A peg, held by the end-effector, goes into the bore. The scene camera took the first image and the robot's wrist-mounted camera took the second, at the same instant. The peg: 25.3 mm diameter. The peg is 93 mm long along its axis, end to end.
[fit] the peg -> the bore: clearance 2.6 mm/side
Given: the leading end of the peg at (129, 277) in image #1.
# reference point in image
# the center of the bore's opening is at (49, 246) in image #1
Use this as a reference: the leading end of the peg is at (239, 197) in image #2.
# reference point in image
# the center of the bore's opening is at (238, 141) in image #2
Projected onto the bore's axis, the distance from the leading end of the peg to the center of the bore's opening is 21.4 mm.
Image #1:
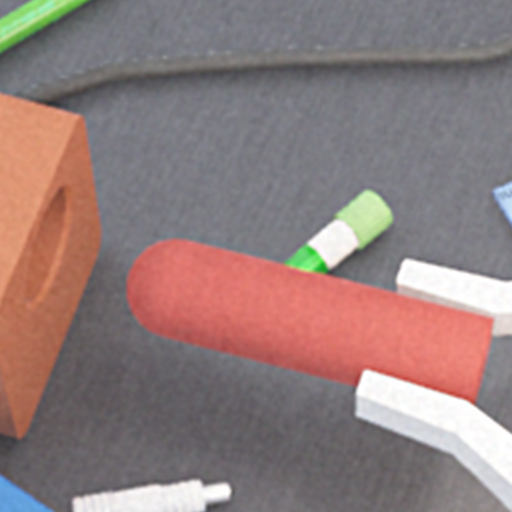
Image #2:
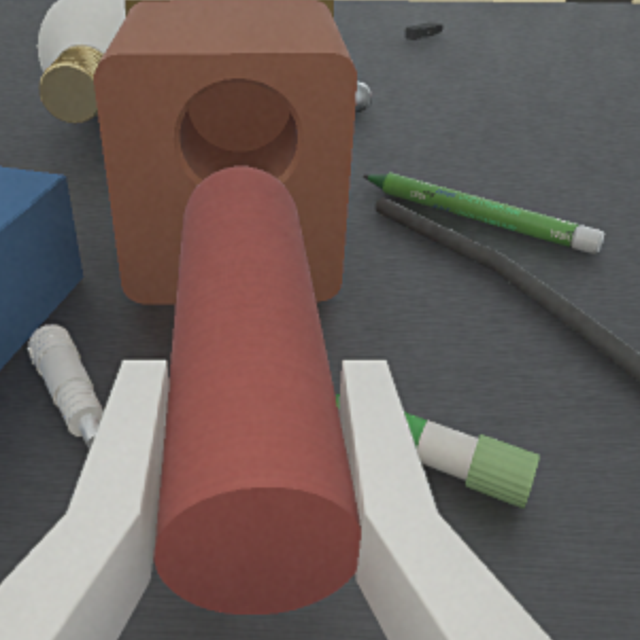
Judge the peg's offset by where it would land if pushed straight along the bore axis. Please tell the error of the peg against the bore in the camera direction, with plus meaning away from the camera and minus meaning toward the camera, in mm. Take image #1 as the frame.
+5 mm
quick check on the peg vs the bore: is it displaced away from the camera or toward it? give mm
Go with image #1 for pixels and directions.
away from the camera, 5 mm
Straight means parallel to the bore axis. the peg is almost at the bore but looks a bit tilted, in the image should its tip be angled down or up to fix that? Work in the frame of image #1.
its tip should be angled up.
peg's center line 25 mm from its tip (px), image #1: (223, 300)
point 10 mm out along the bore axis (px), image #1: (86, 257)
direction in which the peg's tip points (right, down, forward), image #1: [-0.96, -0.23, 0.15]
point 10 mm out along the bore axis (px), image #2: (238, 158)
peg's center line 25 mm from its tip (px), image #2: (242, 254)
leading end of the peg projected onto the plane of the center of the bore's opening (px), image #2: (240, 159)
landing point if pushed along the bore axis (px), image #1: (51, 254)
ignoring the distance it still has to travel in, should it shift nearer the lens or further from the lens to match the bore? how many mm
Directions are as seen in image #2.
nearer the lens, 5 mm
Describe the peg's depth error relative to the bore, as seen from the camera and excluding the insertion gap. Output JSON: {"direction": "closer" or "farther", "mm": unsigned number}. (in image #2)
{"direction": "farther", "mm": 5}
